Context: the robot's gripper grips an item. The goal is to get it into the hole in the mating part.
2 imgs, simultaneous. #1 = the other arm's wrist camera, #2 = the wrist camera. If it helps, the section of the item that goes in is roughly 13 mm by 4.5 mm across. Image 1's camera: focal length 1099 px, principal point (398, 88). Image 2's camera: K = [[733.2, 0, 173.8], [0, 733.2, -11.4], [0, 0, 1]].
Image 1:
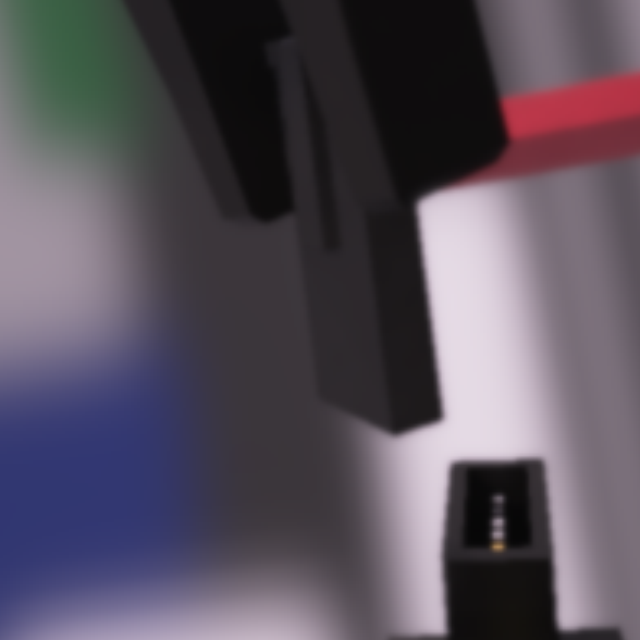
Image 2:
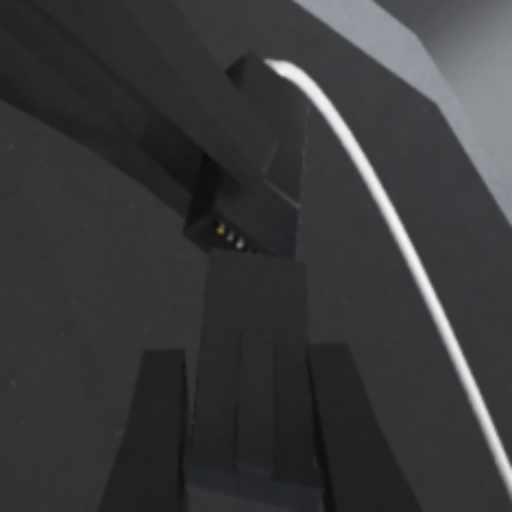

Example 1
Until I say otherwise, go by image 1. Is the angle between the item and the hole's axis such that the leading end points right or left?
Right
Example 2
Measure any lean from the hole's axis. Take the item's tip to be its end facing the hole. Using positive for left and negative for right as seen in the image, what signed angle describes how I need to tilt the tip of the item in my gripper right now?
3°
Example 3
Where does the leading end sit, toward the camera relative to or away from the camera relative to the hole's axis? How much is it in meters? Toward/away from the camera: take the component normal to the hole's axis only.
Toward, 0.0020 m
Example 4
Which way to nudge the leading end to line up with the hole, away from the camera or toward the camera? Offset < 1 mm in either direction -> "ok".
Away
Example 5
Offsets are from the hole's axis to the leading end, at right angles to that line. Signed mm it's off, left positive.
8.8 mm
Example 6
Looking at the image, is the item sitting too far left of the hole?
Yes
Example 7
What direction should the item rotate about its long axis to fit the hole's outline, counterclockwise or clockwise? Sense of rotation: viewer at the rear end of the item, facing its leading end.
Clockwise
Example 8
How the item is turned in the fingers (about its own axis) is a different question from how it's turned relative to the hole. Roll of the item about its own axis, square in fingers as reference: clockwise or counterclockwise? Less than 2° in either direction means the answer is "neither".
Clockwise
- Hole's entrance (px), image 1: (497, 504)
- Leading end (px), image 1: (378, 411)
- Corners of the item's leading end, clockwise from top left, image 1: (318, 401), (366, 387), (446, 423), (393, 440)
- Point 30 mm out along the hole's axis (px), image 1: (473, 133)
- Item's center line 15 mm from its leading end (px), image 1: (354, 220)
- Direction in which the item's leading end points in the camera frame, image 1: [0.13, 0.99, 0.02]
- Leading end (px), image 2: (255, 264)
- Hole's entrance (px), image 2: (238, 252)
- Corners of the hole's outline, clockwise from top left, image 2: (194, 235), (215, 219), (282, 270), (259, 284)
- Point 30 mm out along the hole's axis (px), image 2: (205, 445)
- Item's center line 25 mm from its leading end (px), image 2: (250, 445)
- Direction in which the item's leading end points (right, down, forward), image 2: [0.12, -0.46, 0.88]
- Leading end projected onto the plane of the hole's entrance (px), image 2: (262, 216)
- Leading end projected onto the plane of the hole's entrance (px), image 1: (387, 523)
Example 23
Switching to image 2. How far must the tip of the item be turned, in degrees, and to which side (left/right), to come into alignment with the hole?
5 degrees, right
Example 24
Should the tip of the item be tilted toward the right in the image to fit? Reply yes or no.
yes
